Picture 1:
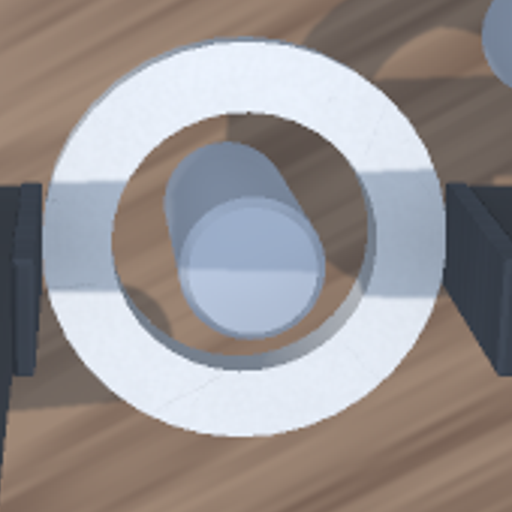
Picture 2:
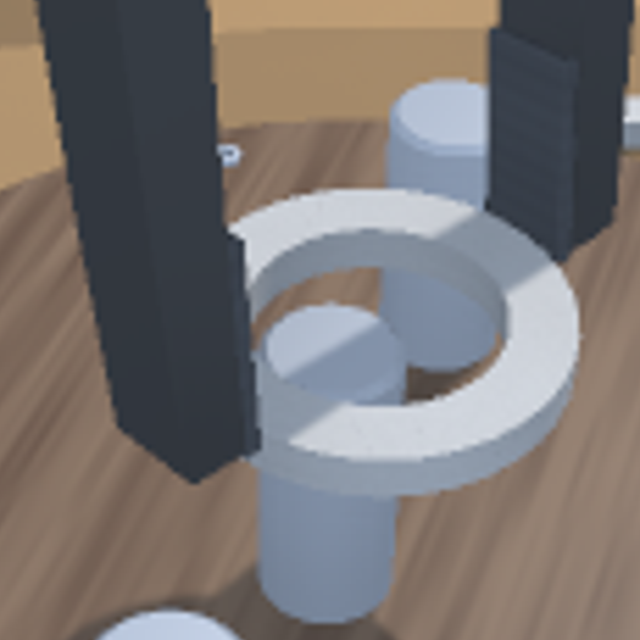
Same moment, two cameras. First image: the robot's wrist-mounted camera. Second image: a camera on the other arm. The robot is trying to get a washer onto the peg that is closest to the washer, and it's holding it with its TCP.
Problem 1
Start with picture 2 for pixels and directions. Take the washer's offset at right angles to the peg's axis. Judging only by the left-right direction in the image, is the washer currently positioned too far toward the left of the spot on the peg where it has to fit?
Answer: No
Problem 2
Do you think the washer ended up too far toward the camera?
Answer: Yes
